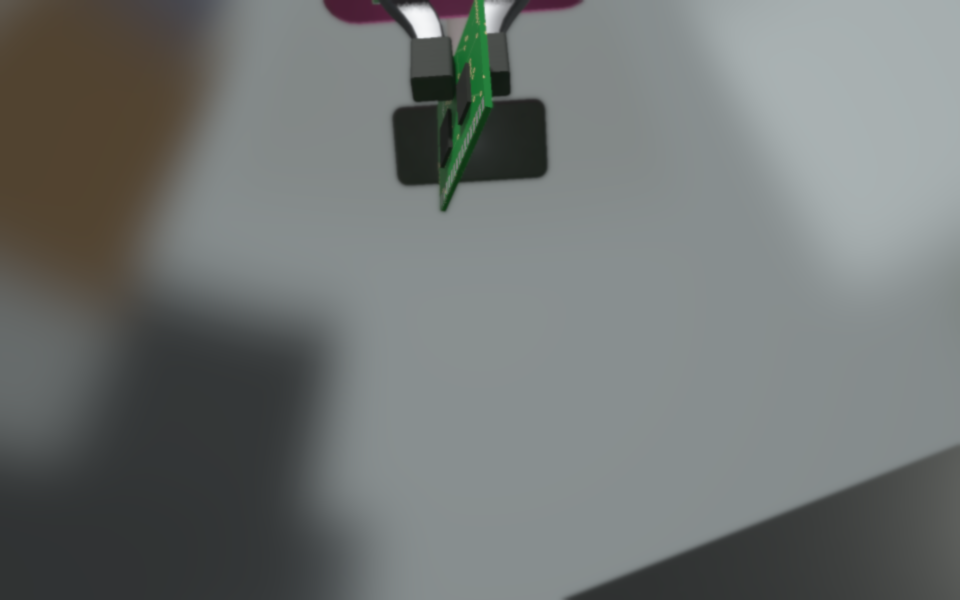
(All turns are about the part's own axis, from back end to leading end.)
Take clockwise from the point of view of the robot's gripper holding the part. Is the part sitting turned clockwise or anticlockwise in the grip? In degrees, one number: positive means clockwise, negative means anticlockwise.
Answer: -22
